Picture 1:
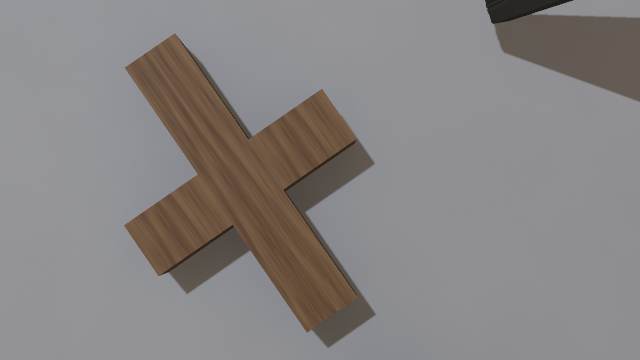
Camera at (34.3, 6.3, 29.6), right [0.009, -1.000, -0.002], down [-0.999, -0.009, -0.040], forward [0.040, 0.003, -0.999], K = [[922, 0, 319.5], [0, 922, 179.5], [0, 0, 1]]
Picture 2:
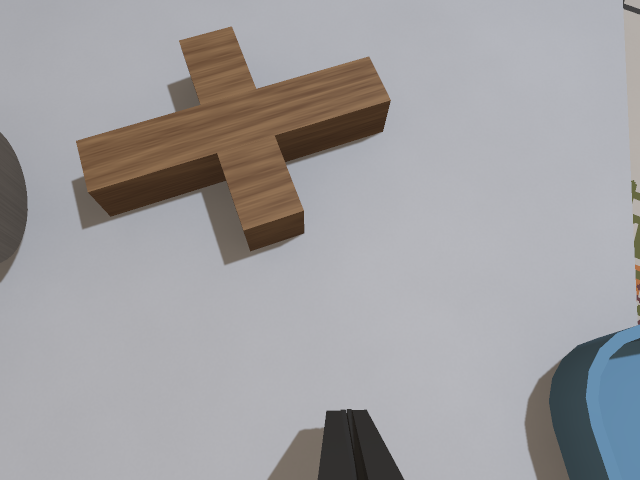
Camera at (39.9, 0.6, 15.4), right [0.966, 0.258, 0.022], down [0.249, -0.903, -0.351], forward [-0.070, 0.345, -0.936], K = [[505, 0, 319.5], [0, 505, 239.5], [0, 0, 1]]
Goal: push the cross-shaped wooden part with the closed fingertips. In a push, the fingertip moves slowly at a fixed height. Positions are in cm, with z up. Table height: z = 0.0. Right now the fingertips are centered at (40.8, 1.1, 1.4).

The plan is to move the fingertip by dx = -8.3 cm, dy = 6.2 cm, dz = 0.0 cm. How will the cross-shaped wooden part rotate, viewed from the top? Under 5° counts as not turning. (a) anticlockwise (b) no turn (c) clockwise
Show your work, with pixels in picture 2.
The push goes from (346, 418) to (138, 145).
In picture 2, it goes mostly up.
The center of mass is at (240, 135). Projected to the push's height, it's at (239, 127).
The push's line passes left of the center of mass.
Pushing up, left of the center of mass, turns it clockwise.
Answer: c

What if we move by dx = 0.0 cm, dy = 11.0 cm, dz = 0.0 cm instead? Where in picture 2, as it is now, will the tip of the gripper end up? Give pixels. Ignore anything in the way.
(424, 84)

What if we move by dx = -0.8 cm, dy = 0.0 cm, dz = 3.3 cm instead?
(319, 404)
